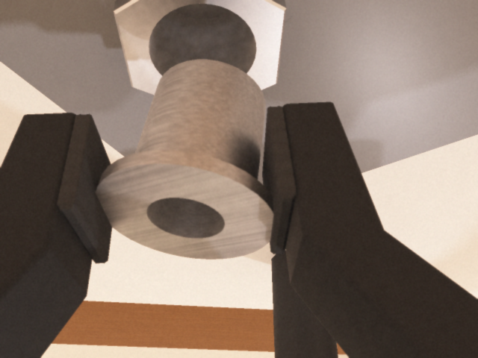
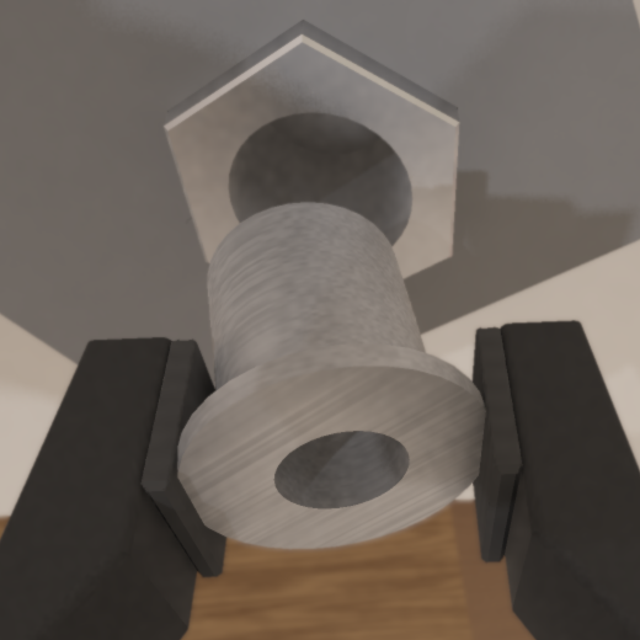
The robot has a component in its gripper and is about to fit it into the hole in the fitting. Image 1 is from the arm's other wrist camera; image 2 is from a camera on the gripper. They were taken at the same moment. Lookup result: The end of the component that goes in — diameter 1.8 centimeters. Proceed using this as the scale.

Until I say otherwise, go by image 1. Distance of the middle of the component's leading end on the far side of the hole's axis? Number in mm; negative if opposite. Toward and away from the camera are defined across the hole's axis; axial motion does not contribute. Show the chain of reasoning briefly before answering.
Image 1: leading end at [211, 103], hole at [203, 52]
Image 2: leading end at [305, 284], hole at [322, 200]
Let g be the gap along the axis, d the offset away from image 1's camera, and s the offset to the right in image 1
s ≈ 1.1 mm
In image 1 it looks 8.1 mm out along the axis: 0.62 g + 0.78 d - 0.01 s = 8.1
In image 2 it looks 7.7 mm out along the axis: 0.58 g - 0.81 d + 0.11 s = 7.7
Solving: g = 13.1 mm, d = 0.0 mm
=> 0.0
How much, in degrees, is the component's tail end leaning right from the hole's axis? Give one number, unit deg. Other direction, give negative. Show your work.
Leading end at [211, 103]
20 mm back along its center line: [188, 207]
If it were straight, that would be at [214, 208]
The difference has a component of 25.9 px left
At about 7.36 px/mm, that's 25.9 / 7.36 = 3.5 mm
Its tail end leans asin(3.5 / 20) = 10° that way, so its leading end points right
=> -10
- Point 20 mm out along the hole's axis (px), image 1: [204, 136]
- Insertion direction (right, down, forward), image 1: [-0.06, -0.82, 0.58]
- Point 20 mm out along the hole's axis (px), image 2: [315, 336]
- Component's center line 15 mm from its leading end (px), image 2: [329, 404]
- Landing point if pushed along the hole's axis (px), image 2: [311, 200]
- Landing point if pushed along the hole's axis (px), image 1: [209, 52]
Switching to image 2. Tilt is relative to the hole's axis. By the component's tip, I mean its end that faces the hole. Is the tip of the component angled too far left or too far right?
Too far left
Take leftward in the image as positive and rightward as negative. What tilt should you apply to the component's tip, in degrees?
-10°
